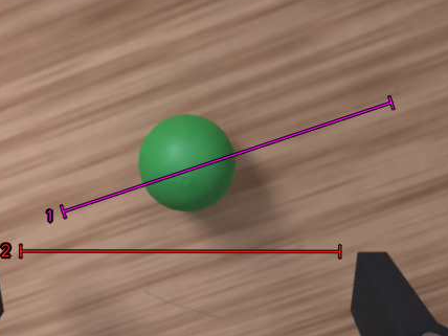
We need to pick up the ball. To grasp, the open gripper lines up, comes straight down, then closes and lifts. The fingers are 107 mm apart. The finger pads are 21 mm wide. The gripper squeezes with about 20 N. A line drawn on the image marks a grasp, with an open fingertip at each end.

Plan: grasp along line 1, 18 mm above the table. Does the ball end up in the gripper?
Yes.
